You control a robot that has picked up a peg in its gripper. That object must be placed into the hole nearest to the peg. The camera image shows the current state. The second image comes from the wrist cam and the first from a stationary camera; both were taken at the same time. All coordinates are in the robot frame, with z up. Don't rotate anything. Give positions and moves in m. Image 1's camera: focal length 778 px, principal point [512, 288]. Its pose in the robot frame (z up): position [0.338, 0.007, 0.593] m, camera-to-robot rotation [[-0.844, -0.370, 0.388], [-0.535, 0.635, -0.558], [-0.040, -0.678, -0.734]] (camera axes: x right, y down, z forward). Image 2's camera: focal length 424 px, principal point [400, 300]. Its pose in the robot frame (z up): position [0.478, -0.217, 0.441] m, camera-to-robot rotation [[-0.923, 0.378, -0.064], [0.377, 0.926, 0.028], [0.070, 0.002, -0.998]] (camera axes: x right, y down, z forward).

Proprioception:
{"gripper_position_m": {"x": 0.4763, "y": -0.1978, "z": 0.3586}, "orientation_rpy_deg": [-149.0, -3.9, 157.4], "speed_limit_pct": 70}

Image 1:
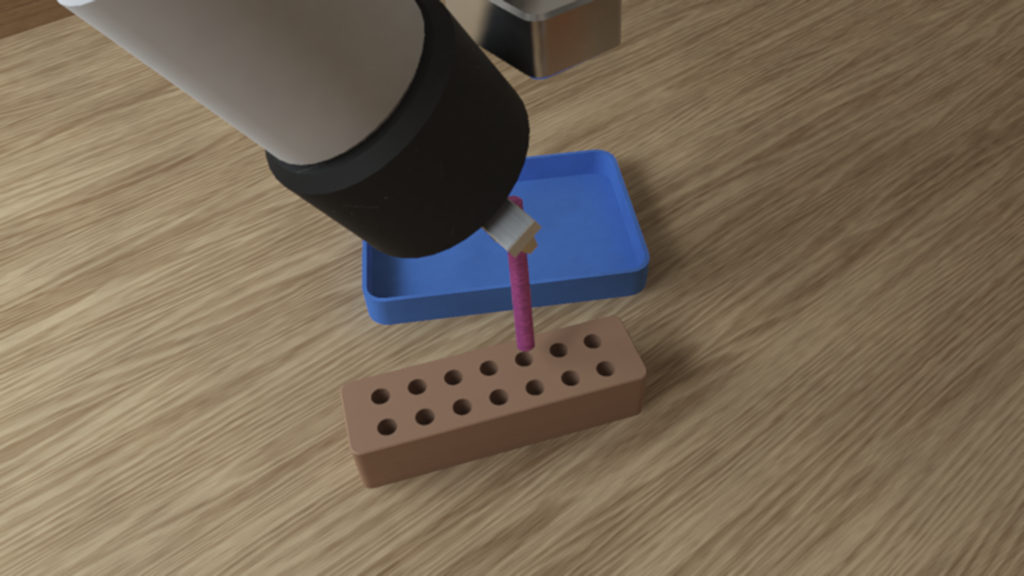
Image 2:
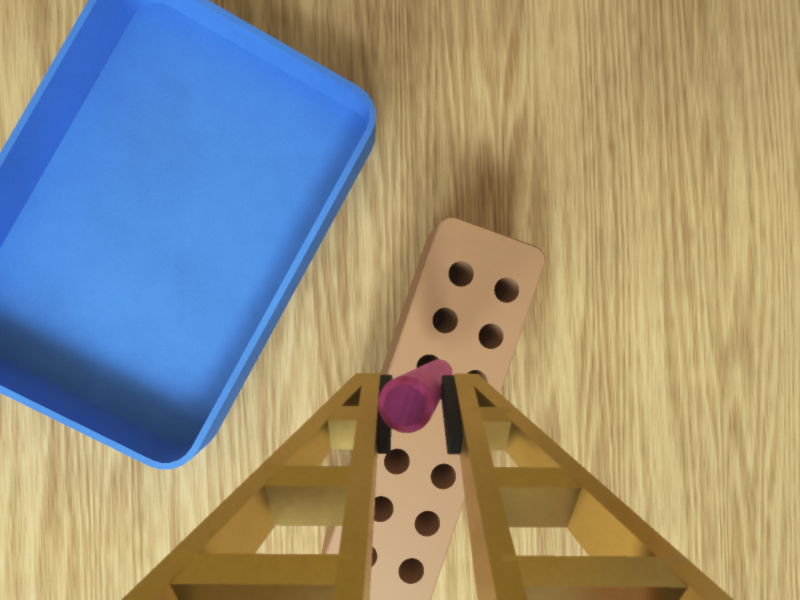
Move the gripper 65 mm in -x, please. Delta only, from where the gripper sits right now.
{"x": -0.0650, "y": 0.0000, "z": 0.0000}
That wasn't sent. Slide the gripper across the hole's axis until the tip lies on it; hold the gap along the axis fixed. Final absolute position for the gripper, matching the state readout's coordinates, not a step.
{"x": 0.4782, "y": -0.1985, "z": 0.3586}
